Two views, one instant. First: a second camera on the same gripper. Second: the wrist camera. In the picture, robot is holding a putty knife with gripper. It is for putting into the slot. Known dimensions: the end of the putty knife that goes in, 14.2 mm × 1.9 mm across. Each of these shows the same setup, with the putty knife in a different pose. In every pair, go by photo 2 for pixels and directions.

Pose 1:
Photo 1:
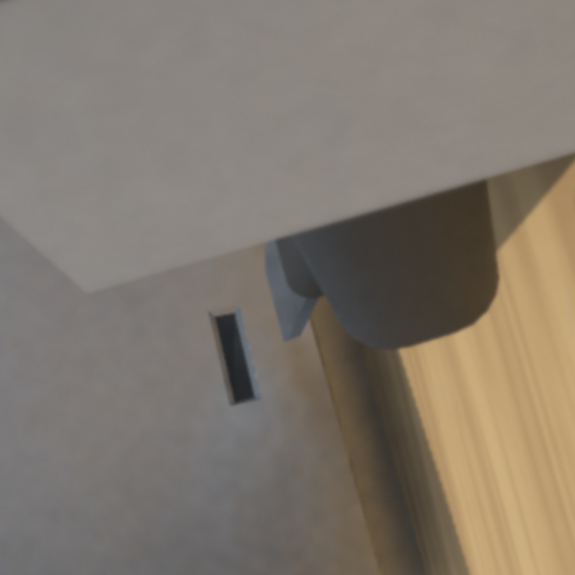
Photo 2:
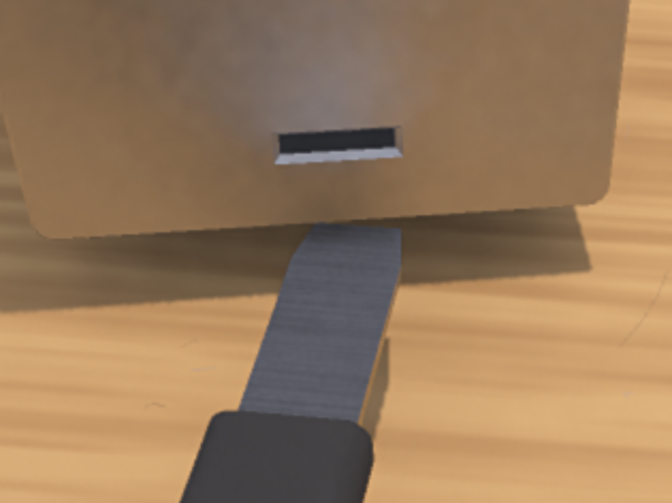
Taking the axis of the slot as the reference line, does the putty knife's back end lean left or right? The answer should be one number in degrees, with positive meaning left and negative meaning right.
15.6
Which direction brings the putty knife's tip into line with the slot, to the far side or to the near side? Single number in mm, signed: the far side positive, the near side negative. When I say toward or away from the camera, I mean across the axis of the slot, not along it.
-6.8
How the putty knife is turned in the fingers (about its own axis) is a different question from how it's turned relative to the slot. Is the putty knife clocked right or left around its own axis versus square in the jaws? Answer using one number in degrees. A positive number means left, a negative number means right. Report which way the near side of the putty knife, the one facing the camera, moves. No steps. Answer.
2.6
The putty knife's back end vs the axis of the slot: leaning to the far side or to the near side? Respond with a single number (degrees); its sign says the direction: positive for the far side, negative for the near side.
-0.8
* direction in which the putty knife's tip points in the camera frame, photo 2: [0.14, -0.72, 0.68]

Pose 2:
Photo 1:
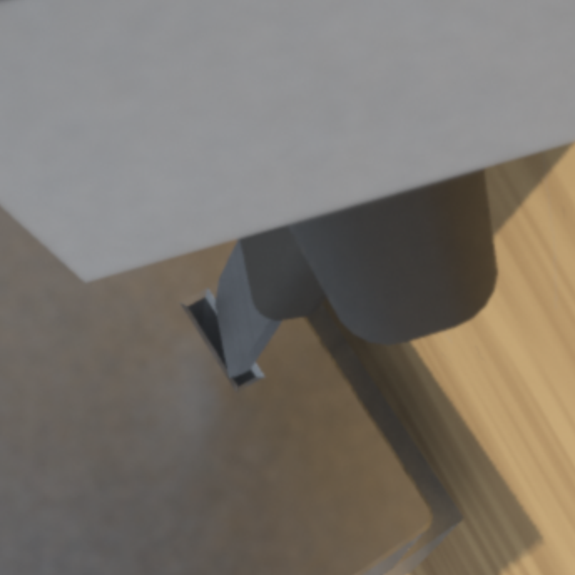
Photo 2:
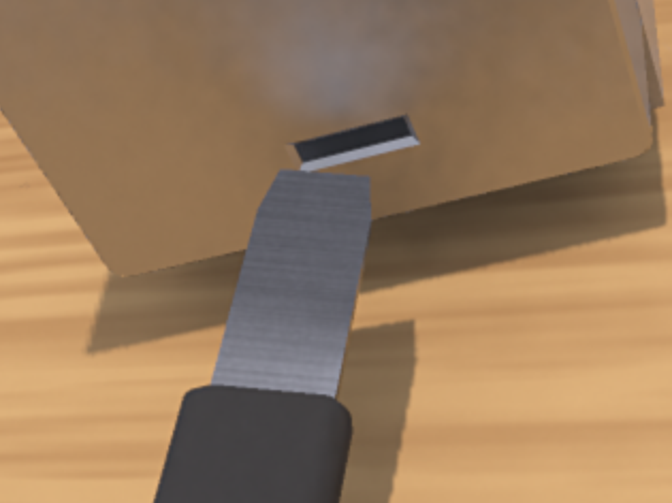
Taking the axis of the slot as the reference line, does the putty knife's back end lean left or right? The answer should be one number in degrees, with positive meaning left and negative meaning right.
3.6
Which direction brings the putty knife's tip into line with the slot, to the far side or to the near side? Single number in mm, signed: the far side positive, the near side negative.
0.1
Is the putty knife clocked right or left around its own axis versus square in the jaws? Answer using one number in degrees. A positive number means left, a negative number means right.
0.2
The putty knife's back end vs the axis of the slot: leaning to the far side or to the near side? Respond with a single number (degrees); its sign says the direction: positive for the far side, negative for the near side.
5.6
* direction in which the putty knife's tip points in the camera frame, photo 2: [0.10, -0.80, 0.60]

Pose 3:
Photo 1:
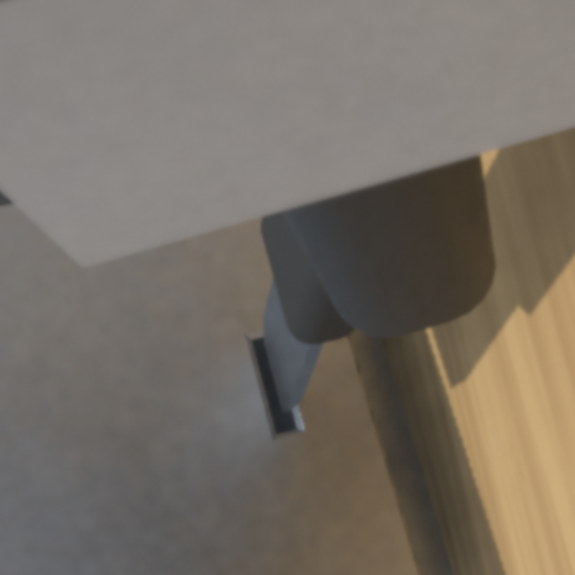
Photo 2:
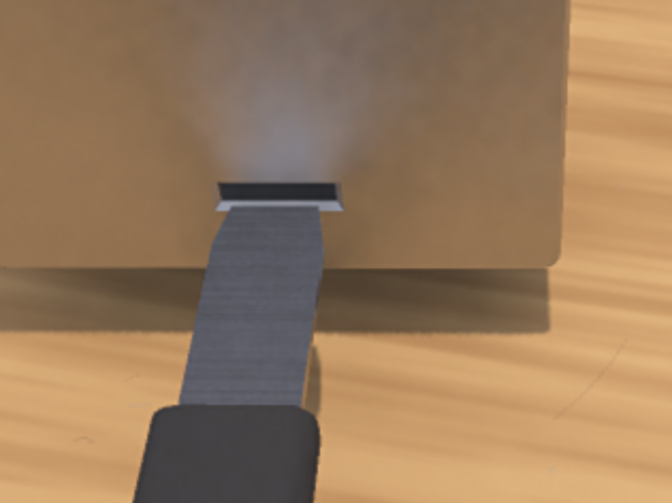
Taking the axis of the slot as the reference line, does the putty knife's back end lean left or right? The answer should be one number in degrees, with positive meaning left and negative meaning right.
0.0
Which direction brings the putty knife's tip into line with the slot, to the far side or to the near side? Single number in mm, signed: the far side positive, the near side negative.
0.0
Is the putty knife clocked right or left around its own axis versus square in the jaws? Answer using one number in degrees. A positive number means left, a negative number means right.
2.2
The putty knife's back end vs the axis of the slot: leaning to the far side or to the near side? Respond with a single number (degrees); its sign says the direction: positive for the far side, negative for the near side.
0.0
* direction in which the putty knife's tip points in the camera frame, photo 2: [0.02, -0.75, 0.66]

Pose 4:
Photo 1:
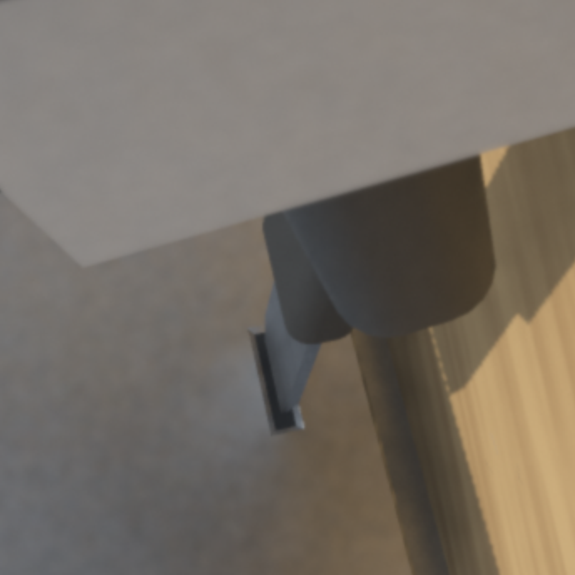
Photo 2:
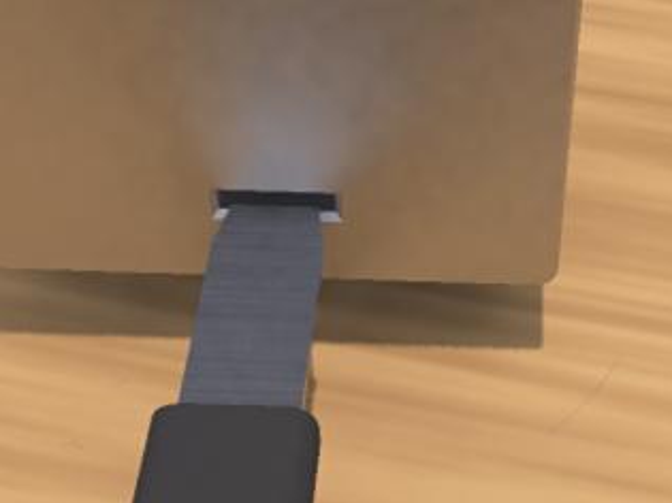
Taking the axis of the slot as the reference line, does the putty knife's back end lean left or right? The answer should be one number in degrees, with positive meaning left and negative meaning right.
0.0
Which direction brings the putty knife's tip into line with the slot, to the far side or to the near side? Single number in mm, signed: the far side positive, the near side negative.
0.0
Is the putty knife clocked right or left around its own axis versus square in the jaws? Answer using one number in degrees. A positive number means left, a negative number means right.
0.0
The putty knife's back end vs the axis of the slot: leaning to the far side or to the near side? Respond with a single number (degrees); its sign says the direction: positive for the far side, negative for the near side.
0.0
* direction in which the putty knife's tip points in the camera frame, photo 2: [0.02, -0.75, 0.66]
